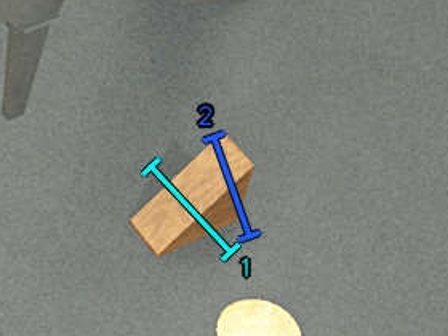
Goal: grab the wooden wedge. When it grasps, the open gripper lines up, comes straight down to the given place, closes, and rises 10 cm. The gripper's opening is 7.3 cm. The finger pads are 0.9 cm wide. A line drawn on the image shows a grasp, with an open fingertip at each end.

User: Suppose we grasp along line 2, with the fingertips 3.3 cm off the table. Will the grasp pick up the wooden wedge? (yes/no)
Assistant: yes
